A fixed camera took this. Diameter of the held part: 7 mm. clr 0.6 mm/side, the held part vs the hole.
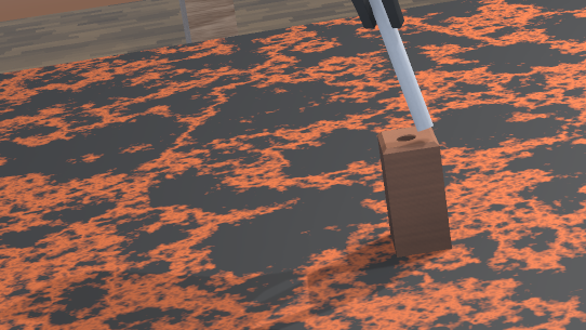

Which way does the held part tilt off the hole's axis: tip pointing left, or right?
Right

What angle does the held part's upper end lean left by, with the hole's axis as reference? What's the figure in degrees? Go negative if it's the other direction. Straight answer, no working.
13

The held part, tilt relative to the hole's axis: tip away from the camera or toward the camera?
Toward

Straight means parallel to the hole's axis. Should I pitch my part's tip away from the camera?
Yes.

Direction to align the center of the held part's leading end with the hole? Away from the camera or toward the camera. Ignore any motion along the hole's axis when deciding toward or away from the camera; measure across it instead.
Away

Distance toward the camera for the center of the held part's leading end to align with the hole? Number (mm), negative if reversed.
-6.5
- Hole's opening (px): (405, 137)
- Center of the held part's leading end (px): (425, 128)
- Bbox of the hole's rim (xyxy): [396, 134, 415, 140]
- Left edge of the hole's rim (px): (396, 139)
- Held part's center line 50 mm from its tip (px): (382, 13)
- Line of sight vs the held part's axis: 85°
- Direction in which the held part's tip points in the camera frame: [0.34, 0.93, 0.11]
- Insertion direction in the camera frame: [0.10, 0.95, 0.30]
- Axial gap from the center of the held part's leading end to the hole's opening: 4.9 mm
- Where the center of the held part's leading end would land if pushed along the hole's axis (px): (426, 139)
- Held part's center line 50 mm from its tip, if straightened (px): (410, 9)
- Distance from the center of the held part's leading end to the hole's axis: 10.7 mm
